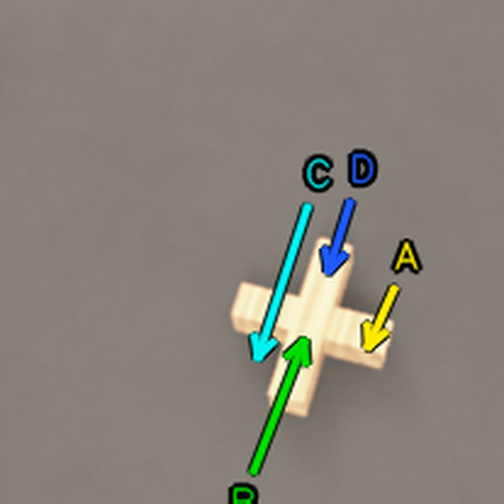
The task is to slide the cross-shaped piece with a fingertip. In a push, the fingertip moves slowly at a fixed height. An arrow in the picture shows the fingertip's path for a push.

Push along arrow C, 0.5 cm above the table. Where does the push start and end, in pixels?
From (307, 206) to (257, 357)

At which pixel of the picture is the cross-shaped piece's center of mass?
(312, 326)

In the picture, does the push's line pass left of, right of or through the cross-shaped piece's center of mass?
Left of it

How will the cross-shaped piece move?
It slides, and turns counterclockwise by about 45° (seen from above).
